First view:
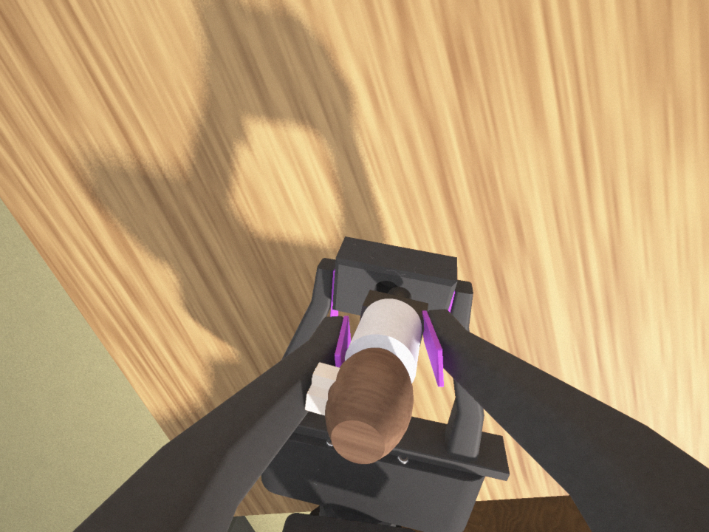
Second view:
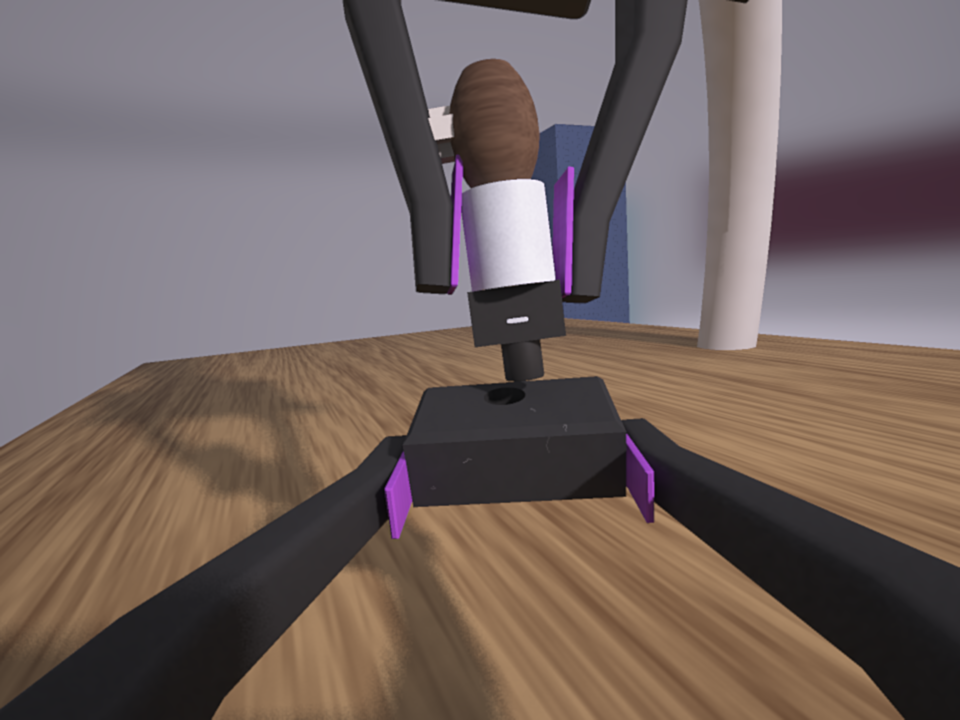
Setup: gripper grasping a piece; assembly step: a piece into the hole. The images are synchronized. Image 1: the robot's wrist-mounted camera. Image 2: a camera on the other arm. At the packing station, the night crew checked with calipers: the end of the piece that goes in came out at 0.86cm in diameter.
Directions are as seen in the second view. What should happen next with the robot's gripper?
Swing the piece's rear end 3° right and 15° toward the camera, pivoting on its leading end. Shift the piece 4.7 mm left and 1.0 mm toward the camera. Then slide it straight in.

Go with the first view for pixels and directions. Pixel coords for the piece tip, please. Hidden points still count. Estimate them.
(399, 297)

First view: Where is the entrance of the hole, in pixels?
(386, 291)

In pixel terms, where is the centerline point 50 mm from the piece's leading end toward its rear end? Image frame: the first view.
(371, 393)

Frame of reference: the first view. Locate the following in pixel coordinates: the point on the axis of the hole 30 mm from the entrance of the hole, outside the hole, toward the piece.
(372, 355)

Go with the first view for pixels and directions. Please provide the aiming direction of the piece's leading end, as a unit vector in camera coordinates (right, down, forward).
[0.23, -0.34, 0.91]

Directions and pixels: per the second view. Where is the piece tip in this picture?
(524, 378)

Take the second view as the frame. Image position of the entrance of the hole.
(504, 395)

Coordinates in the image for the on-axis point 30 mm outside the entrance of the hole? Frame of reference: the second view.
(492, 258)

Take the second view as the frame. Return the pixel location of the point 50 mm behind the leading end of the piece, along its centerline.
(495, 141)

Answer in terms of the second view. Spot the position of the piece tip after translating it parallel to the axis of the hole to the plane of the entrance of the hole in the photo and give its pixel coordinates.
(526, 392)

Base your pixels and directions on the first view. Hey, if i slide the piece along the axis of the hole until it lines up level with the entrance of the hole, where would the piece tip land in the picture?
(400, 291)
